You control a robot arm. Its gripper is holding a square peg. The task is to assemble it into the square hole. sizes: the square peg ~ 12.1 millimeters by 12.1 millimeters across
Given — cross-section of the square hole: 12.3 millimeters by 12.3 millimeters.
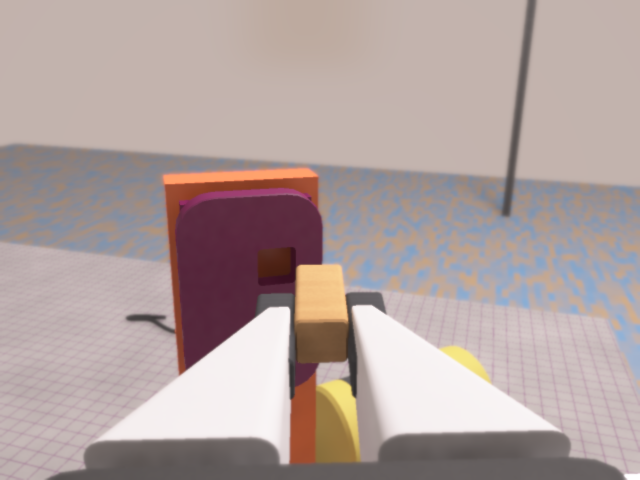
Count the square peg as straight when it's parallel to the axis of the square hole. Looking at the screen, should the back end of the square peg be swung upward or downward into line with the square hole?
upward

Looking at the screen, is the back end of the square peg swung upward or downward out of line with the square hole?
downward

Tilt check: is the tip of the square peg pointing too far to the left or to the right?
right

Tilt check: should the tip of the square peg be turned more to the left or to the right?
left

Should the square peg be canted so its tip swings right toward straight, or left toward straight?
Left

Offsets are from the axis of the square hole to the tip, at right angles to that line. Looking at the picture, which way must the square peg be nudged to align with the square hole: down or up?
Down

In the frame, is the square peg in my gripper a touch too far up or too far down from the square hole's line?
up

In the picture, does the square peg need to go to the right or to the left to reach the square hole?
It needs to go to the left.

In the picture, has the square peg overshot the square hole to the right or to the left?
It has overshot to the right.

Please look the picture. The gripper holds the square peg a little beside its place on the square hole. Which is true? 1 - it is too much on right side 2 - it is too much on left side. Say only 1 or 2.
1
